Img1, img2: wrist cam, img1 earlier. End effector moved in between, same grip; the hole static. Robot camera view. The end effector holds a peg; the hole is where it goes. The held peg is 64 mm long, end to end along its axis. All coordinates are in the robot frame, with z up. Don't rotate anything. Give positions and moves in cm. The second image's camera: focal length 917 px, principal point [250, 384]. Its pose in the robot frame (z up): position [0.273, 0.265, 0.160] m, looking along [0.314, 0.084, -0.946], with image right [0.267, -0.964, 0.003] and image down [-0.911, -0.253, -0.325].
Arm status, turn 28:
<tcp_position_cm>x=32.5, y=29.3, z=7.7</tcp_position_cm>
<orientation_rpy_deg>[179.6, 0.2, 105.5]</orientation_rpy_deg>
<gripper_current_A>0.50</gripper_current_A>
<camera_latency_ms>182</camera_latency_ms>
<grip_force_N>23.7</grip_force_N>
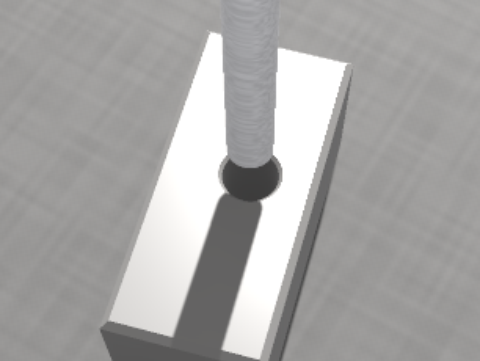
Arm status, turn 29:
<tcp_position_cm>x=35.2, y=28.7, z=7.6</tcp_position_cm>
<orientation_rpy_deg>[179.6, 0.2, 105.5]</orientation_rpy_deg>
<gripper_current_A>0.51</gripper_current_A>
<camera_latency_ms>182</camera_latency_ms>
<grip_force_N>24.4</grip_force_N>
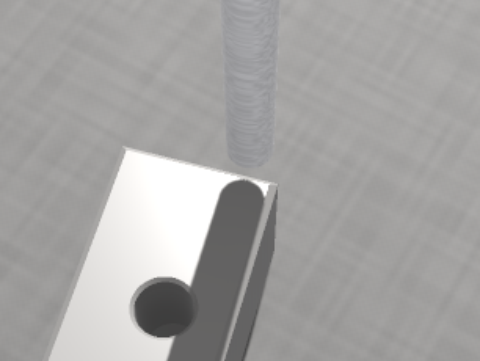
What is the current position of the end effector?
x=35.2, y=28.7, z=7.6
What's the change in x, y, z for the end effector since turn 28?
x=2.7, y=-0.6, z=-0.1
